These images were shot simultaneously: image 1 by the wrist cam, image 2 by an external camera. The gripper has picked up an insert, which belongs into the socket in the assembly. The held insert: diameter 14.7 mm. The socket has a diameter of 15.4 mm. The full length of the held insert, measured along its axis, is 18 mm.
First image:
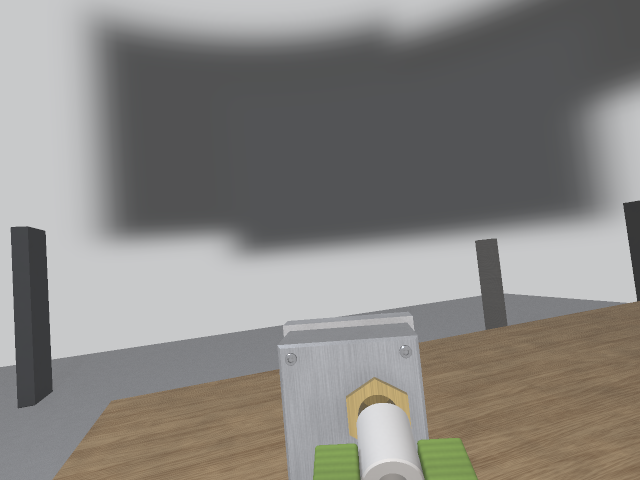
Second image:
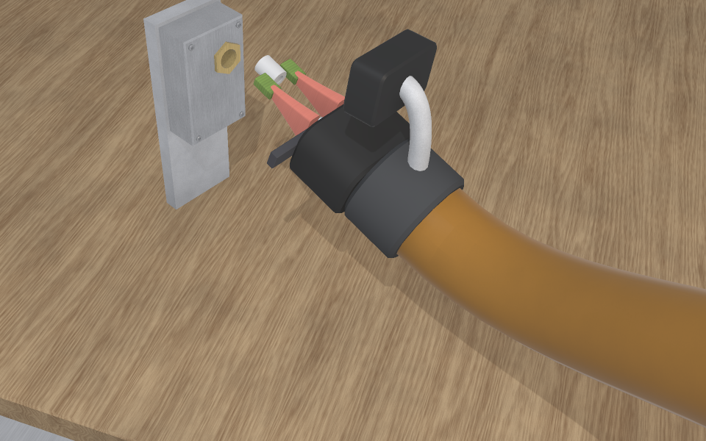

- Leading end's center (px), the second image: (262, 63)
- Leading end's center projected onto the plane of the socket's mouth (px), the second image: (228, 43)
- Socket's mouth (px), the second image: (228, 58)
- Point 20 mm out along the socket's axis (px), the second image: (247, 69)
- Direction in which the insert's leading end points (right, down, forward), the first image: [0.05, -0.27, 0.96]
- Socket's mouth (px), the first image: (378, 415)
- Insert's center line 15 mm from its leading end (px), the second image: (276, 77)
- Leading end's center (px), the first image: (382, 424)

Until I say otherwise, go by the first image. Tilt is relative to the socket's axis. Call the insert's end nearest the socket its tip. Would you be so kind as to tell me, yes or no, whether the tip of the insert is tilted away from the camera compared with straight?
No

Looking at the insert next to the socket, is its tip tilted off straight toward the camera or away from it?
Its tip is tilted off toward the camera.

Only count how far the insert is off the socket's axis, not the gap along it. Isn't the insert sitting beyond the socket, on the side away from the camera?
No
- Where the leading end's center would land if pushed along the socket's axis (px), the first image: (374, 379)
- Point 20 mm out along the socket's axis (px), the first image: (383, 443)
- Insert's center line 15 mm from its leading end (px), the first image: (391, 474)
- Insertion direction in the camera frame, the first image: [0.10, 0.05, 0.99]

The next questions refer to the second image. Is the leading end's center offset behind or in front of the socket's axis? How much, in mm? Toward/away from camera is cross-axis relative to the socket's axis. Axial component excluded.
In front, 9.3 mm
